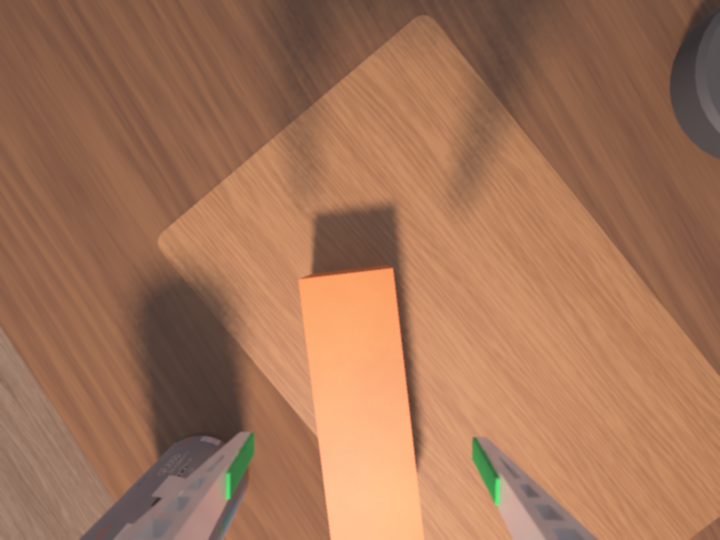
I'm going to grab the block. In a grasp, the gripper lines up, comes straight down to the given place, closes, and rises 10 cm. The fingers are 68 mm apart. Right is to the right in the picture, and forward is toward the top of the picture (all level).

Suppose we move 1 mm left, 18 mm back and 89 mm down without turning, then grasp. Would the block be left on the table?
No

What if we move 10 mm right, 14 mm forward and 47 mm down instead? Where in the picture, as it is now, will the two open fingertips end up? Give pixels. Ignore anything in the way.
(307, 360) and (467, 362)

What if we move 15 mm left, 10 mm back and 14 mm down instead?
(223, 452) and (417, 456)

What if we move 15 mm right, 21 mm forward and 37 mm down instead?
(315, 348) and (485, 351)

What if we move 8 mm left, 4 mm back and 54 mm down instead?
(270, 395) and (423, 398)

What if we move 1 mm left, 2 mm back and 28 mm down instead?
(271, 413) and (449, 417)

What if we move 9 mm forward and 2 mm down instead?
(255, 411) and (470, 415)
